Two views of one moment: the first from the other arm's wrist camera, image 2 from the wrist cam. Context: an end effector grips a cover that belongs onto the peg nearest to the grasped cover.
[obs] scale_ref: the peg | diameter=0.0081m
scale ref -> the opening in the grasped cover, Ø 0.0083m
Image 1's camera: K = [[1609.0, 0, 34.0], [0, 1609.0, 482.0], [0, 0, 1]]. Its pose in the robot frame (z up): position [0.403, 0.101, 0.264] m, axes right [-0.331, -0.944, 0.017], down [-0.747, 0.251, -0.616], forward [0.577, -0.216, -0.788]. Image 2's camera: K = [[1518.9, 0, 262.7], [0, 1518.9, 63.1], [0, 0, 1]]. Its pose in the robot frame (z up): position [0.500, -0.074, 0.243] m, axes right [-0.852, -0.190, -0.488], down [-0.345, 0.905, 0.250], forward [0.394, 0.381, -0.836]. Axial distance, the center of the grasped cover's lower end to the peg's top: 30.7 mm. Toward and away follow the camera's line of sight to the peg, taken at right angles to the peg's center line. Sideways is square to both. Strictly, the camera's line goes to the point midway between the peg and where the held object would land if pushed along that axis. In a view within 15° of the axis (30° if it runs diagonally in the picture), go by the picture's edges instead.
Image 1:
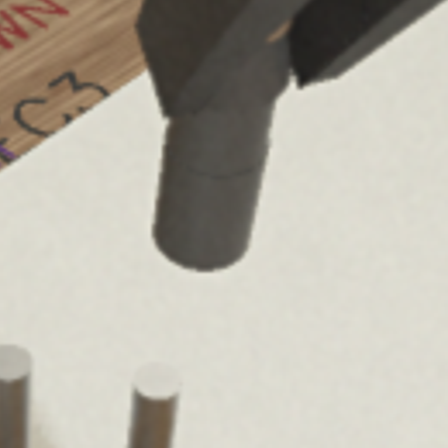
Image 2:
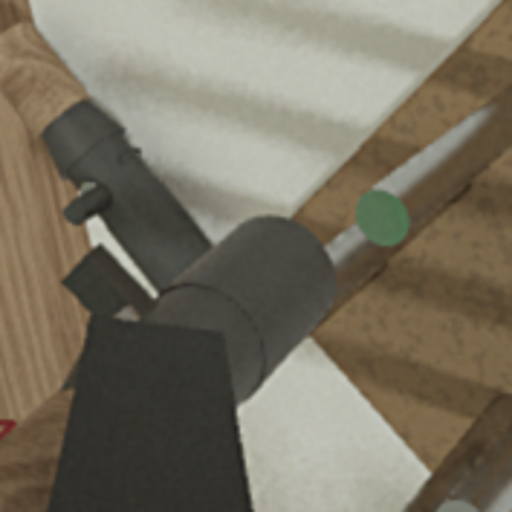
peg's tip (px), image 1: [157, 380]
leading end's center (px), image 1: [201, 235]
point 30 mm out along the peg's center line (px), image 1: [173, 245]
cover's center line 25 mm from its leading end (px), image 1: [221, 110]
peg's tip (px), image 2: [381, 217]
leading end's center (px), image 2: [279, 271]
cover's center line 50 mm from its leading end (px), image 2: [48, 499]
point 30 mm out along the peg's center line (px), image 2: [275, 301]
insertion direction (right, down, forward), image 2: [0.49, -0.25, 0.84]
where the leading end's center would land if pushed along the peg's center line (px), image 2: [388, 189]
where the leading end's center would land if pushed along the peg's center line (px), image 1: [182, 373]
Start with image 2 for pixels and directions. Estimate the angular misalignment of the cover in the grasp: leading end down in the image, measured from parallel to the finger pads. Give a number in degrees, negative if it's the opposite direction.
0
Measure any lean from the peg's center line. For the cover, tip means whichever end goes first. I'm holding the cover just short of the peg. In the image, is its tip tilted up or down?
Up
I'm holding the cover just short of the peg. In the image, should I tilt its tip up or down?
Down
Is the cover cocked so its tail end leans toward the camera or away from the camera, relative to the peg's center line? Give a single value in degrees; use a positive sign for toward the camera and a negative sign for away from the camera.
2
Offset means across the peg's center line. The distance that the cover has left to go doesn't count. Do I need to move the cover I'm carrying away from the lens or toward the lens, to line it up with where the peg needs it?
I need to move it away from the lens.
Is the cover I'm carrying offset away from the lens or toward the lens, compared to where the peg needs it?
It's offset toward the lens.
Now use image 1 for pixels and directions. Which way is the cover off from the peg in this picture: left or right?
right
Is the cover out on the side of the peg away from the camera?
Yes
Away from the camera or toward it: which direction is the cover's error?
Away from the camera.
